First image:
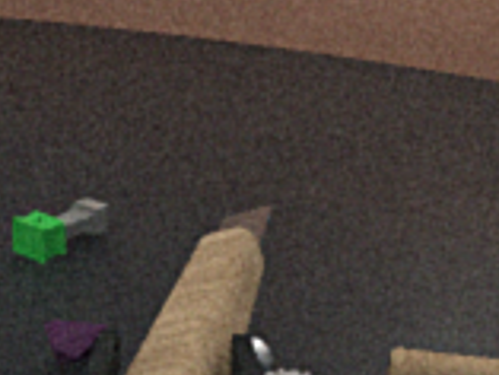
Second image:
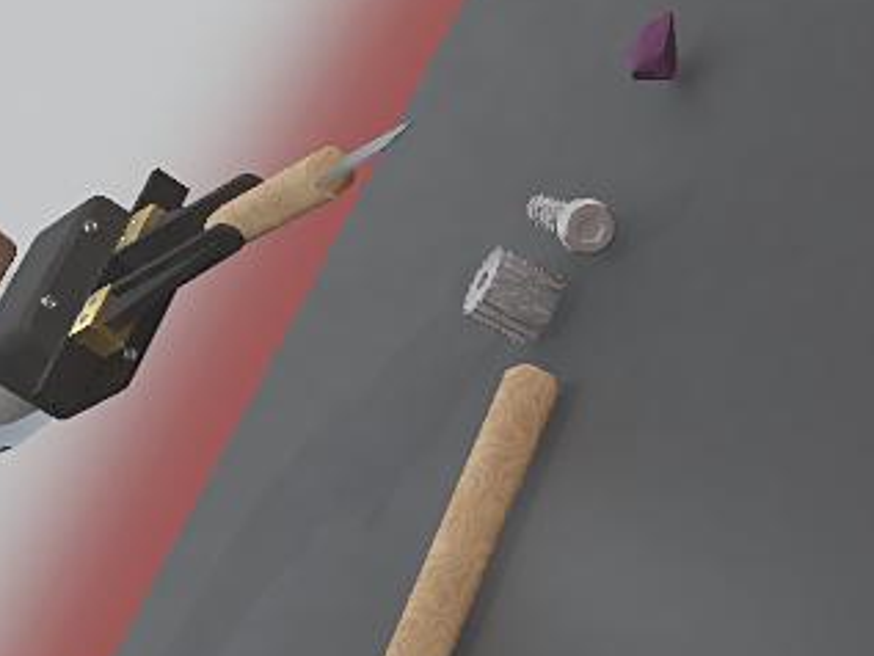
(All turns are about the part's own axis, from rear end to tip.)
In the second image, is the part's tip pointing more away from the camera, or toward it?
toward
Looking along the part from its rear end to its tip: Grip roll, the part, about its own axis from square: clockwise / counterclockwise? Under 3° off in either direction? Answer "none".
counterclockwise
